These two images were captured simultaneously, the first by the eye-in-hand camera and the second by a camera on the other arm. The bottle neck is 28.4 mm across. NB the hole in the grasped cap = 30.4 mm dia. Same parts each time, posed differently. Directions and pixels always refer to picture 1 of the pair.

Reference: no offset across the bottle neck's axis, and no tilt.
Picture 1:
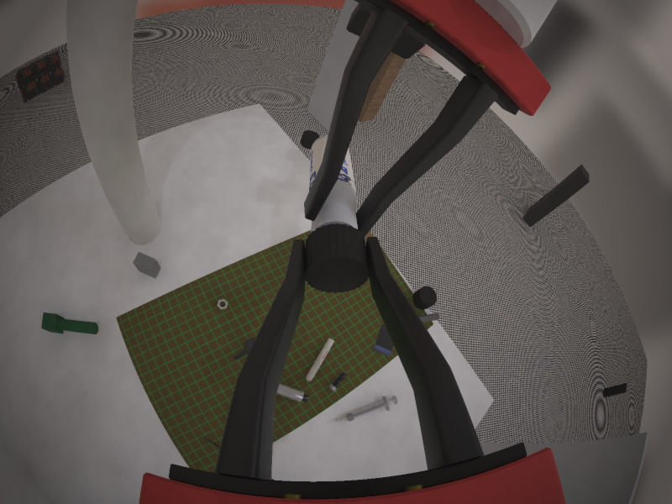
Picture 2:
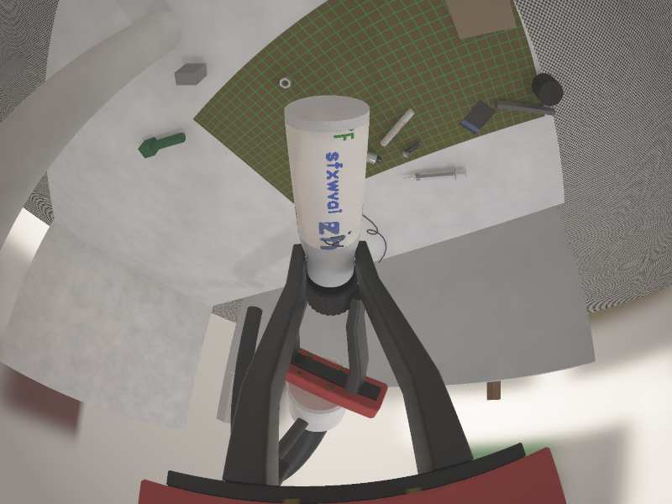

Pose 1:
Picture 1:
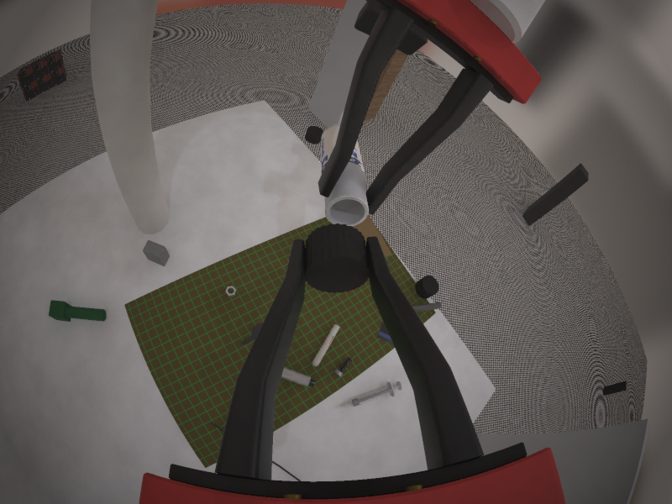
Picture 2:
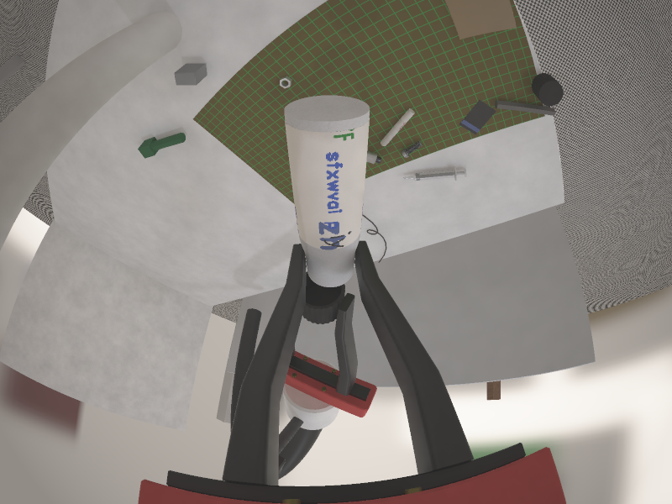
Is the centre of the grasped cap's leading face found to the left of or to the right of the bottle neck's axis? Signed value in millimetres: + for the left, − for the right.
8.8
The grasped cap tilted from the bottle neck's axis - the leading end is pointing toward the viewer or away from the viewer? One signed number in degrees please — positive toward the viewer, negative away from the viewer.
0
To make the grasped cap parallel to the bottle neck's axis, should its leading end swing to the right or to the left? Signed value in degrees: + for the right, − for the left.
0
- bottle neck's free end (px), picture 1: (347, 212)
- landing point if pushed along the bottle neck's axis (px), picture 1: (333, 213)
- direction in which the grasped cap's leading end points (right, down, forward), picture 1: [-0.05, -0.78, 0.62]

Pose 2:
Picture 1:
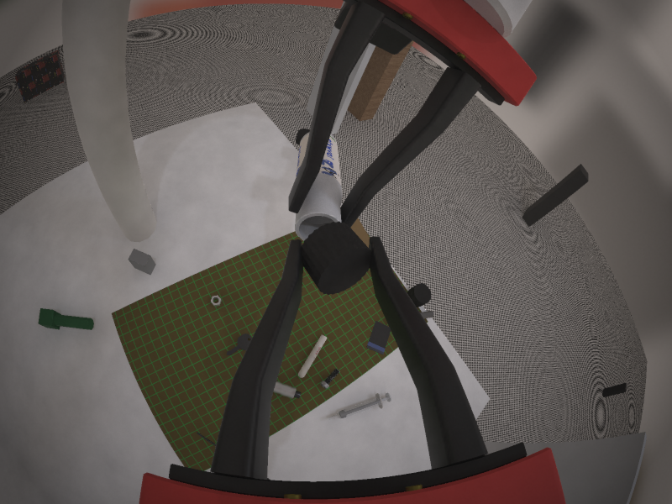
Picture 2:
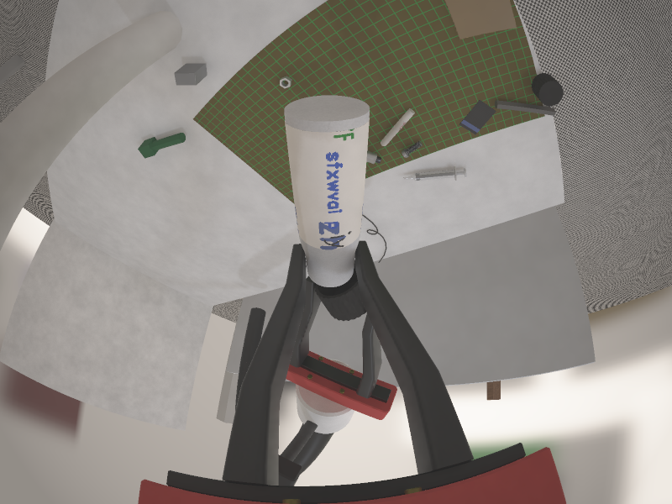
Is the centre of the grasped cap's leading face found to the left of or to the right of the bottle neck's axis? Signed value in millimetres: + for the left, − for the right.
-4.5
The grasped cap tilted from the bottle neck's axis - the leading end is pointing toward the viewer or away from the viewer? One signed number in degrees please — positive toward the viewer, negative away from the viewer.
-3
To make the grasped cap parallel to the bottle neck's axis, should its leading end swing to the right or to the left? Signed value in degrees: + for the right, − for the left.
28
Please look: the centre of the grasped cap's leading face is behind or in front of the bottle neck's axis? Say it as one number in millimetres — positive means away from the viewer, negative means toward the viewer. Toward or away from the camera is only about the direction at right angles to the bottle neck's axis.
2.5
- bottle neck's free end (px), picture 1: (318, 229)
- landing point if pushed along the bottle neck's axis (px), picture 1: (325, 232)
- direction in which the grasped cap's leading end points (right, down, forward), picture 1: [-0.51, -0.65, 0.56]
